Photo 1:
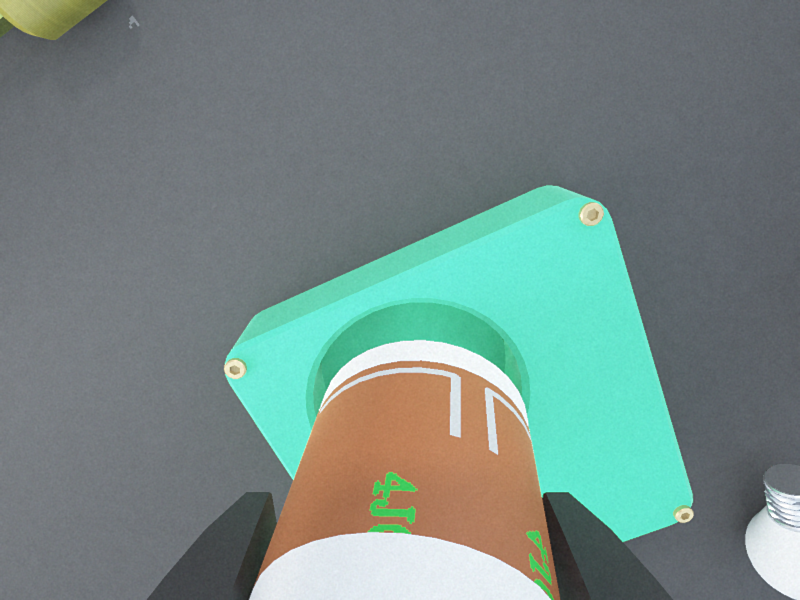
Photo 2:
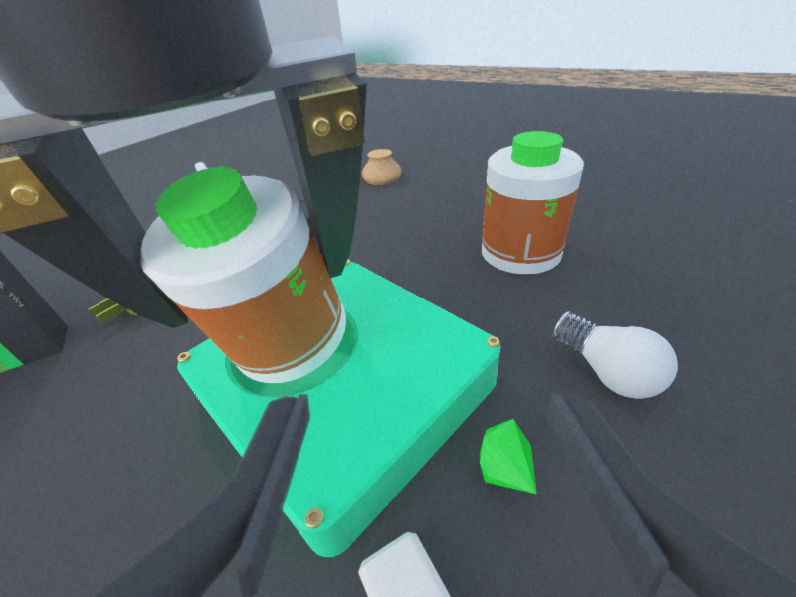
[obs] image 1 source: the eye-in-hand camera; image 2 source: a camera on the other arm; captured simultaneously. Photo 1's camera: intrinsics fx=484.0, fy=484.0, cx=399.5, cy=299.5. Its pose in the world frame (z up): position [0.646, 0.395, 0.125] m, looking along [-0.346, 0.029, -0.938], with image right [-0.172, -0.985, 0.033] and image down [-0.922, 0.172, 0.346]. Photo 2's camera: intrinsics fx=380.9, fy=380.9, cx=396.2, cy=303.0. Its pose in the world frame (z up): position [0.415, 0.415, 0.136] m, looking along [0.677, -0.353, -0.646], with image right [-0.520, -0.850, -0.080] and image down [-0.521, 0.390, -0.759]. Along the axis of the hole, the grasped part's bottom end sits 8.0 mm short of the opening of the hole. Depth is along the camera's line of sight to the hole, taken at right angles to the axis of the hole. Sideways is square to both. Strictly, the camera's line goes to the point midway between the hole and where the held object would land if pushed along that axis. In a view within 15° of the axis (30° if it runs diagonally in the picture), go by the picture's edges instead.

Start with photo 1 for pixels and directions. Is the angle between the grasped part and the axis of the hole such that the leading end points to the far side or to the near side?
near side
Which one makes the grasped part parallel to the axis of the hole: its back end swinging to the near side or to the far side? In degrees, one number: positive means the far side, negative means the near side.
-7
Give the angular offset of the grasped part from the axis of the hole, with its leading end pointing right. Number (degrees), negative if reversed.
+9
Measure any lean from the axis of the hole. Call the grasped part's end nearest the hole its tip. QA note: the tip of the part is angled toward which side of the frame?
Right
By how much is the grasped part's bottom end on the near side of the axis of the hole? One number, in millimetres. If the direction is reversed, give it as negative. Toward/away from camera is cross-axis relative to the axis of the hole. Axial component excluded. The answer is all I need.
-1.0
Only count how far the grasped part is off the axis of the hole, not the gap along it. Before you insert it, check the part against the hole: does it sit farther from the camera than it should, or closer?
Farther
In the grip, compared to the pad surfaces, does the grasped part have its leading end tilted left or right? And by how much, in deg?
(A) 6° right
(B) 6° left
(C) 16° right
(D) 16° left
A
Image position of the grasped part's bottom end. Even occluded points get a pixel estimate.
(423, 421)
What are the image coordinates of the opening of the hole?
(418, 403)
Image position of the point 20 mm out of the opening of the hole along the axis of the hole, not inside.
(423, 444)
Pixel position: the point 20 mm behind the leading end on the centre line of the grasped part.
(418, 476)
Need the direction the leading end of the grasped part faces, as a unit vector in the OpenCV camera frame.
[0.10, -0.48, 0.87]
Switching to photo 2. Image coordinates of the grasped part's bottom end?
(290, 332)
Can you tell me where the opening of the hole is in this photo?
(292, 342)
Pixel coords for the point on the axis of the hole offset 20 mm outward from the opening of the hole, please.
(282, 313)
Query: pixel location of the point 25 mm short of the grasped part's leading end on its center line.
(270, 300)
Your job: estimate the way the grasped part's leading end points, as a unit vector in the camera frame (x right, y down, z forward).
[0.15, 0.62, 0.77]
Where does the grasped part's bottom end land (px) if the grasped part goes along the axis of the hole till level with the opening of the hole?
(294, 343)
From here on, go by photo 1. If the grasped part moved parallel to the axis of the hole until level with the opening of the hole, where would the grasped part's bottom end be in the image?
(421, 405)
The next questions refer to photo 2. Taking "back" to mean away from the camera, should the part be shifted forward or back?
back
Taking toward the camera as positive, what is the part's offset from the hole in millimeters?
1.0 mm
